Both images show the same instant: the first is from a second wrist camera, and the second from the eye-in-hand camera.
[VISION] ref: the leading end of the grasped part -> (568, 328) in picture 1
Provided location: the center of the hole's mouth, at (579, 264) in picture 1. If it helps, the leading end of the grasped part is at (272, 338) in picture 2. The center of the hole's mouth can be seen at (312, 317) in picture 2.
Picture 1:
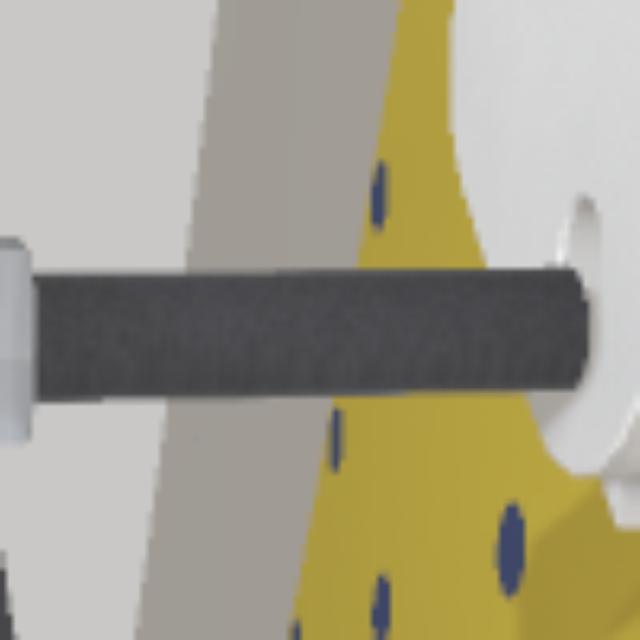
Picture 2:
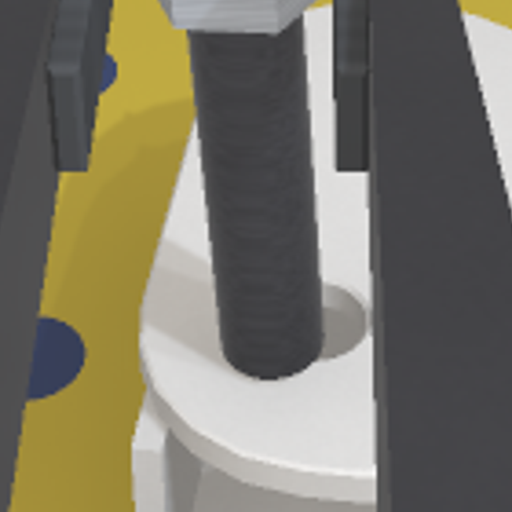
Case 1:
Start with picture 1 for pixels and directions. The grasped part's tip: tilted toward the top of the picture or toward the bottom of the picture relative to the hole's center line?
up
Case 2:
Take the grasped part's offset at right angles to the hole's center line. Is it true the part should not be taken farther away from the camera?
No
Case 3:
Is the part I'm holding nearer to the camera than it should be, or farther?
It's nearer than it should be.
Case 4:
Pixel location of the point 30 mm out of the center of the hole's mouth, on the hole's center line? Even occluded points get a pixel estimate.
(226, 244)
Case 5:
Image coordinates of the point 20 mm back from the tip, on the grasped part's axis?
(334, 333)
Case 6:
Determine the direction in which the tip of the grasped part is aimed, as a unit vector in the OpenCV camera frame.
[1.00, -0.01, 0.05]
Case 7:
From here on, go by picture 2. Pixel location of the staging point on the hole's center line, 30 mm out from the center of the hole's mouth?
(311, 78)
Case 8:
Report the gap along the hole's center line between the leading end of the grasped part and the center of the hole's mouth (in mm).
1.1
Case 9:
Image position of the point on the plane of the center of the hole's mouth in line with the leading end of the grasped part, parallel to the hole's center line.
(272, 347)
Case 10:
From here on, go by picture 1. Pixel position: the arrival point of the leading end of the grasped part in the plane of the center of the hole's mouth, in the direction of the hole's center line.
(581, 329)
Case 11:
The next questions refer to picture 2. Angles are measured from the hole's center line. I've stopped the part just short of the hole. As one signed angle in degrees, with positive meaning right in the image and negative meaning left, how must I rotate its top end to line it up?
3°
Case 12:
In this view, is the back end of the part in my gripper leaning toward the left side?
Yes
